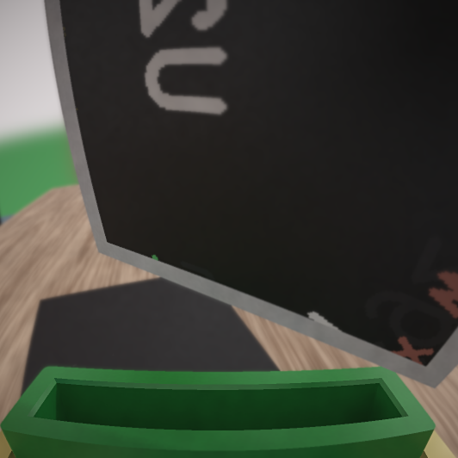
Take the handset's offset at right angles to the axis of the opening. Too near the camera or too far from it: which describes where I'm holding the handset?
Too far from it.
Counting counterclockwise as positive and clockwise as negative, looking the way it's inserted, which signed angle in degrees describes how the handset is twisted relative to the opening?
-29°
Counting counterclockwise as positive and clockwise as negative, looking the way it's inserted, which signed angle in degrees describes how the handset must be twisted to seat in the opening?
29°
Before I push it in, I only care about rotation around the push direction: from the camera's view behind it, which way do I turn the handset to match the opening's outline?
Counterclockwise
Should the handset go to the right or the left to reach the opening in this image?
The left
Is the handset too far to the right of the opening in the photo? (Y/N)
Y
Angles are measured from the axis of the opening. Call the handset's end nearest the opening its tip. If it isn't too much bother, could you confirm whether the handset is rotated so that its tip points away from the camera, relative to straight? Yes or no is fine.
Yes
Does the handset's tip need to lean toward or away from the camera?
It needs to lean toward the camera.
